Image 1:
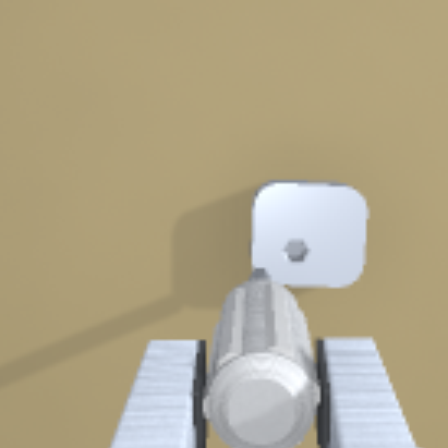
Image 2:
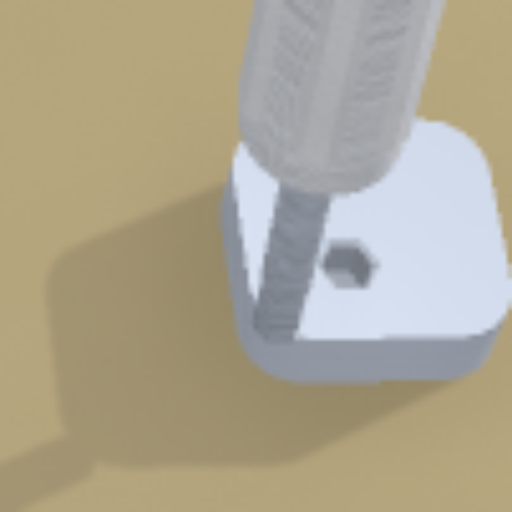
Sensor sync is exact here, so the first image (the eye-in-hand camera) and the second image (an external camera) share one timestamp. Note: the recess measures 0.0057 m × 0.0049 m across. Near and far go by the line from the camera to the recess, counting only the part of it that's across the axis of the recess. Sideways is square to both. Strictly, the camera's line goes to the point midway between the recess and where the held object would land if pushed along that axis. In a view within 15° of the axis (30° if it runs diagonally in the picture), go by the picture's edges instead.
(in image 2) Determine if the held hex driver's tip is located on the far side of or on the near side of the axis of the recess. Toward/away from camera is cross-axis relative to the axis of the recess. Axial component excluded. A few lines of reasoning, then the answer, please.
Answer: Tip at (275, 323), recess at (347, 263)
Gap along the axis ≈ 0.2 mm
Pushed straight in, it lands at (275, 324)
Its miss has a component of 82.9 px to the near side
Scale that way ≈ 8.33 px/mm
Offset = 82.9 / 8.33 = 10.0 mm
Final answer: Near side

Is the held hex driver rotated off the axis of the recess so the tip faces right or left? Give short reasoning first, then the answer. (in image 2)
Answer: Tip at (275, 323)
50 mm back along its center line: (329, 85)
If it were straight, that would be at (352, 86)
The difference has a component of 21.9 px left
At about 10.65 px/mm, that's 21.9 / 10.65 = 2.1 mm
Its rear end leans asin(2.1 / 50) = 2° that way, so its tip points right
Final answer: Right

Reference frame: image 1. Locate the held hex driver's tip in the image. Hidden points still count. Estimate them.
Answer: (259, 277)

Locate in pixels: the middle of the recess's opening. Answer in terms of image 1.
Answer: (296, 251)

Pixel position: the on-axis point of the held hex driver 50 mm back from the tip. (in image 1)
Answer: (260, 325)

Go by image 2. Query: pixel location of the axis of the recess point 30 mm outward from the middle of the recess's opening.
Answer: (395, 124)

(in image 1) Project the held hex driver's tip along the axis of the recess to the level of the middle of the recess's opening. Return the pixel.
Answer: (259, 277)

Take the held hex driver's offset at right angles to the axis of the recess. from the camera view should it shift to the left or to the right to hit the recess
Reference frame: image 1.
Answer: to the right

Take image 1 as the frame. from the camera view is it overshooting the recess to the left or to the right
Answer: to the left

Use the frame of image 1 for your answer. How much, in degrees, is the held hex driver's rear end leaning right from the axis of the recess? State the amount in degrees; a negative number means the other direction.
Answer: -2
